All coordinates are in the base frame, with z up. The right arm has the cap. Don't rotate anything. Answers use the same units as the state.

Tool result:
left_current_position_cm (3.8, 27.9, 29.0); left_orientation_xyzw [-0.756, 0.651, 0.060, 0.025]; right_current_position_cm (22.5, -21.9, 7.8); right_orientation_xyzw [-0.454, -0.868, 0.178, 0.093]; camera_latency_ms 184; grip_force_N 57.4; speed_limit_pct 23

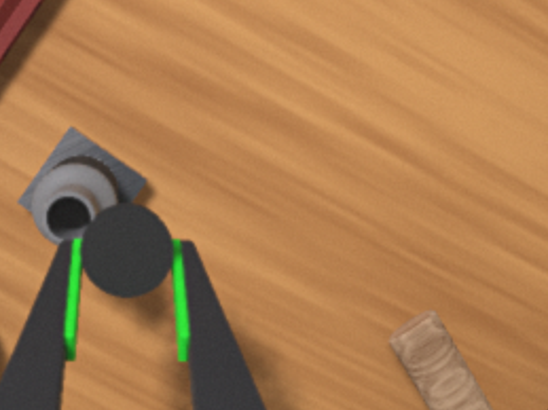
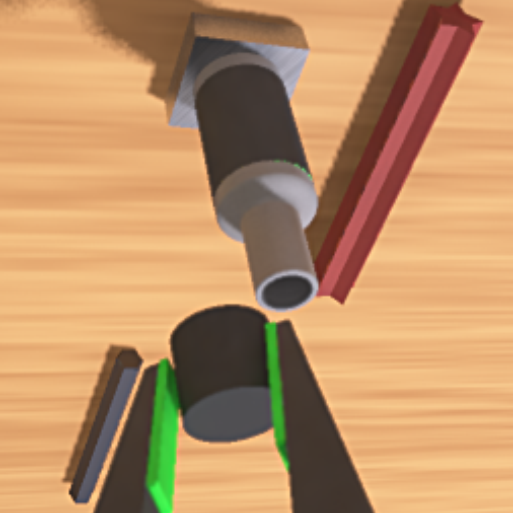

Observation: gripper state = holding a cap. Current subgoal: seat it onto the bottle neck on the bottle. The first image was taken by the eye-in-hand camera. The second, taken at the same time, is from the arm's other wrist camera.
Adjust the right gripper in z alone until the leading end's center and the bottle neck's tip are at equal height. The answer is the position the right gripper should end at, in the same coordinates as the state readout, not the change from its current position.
(22.5, -21.9, 7.1)
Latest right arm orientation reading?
[-0.454, -0.868, 0.178, 0.093]
